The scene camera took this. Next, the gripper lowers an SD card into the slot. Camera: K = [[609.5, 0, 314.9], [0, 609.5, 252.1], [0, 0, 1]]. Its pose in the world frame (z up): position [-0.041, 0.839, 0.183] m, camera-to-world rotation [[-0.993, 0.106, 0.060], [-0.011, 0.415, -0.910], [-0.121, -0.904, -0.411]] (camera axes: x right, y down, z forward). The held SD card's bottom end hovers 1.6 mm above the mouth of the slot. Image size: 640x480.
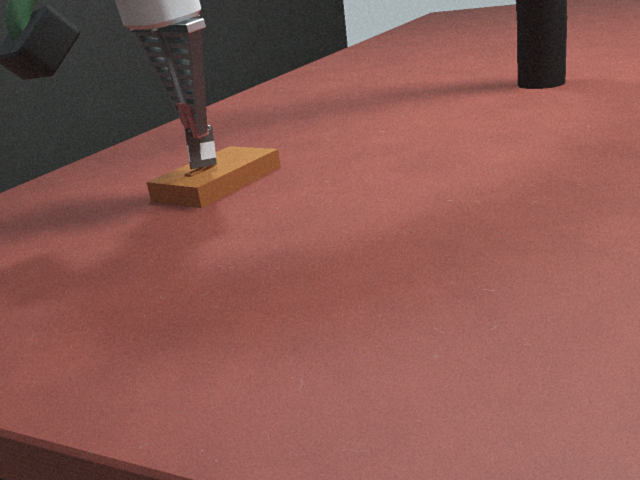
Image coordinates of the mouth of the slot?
[199, 168]
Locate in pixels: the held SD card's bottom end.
[203, 166]
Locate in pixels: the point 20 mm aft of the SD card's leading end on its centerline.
[200, 141]
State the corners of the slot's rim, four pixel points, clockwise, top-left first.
[187, 173], [208, 163], [211, 163], [190, 173]
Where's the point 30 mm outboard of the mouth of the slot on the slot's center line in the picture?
[192, 132]
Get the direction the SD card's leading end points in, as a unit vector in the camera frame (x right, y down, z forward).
[0.08, 0.95, 0.29]
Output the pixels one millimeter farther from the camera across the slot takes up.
0.3
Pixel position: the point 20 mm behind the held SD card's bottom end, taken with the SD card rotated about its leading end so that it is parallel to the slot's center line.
[198, 142]
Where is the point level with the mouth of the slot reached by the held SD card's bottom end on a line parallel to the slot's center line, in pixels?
[204, 168]
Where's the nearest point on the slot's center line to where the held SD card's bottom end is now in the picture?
[199, 166]
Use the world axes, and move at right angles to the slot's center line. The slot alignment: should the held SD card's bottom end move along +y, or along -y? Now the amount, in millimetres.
Hard to tell from this view: probably between 9.0 mm -y and 1.0 mm +y. A closer look or another angle would help.
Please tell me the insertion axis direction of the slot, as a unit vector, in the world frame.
[0.00, 0.00, -1.00]
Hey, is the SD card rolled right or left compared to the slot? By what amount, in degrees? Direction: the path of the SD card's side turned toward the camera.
left, 14°
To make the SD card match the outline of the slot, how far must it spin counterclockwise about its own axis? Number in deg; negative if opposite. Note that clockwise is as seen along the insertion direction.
14
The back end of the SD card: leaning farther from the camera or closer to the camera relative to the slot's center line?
farther
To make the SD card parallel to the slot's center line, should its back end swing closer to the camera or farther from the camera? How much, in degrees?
closer, 7°
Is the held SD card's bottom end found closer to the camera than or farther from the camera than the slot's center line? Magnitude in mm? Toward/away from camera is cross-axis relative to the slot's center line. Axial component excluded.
Unclear from this view: somewhere between 12.0 mm closer and 2.0 mm farther. A closer look or another angle would help.
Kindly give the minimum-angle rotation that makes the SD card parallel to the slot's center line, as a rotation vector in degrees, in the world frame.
[-7, 2, 0]
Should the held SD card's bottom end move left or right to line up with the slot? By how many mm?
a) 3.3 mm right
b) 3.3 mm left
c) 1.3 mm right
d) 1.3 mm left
b
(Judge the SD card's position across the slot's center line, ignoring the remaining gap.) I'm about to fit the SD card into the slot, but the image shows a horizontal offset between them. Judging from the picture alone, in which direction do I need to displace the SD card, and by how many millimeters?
Left, 3.3 mm.
